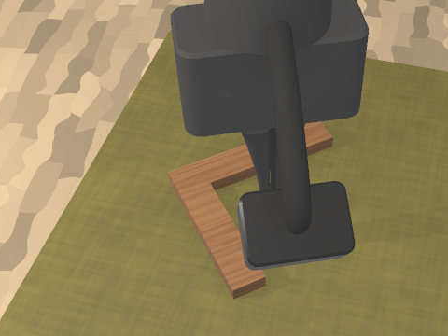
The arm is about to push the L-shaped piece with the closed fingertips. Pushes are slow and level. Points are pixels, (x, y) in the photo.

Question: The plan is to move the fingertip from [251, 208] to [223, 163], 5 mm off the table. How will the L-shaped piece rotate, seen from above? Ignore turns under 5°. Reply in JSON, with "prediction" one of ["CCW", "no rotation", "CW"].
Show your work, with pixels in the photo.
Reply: In the photo, it goes mostly up.
The center of mass is at [240, 190].
The push's line passes through the center of mass.
Pushing up, through the center of mass, slides it with almost no turn.
Answer: {"prediction": "no rotation"}
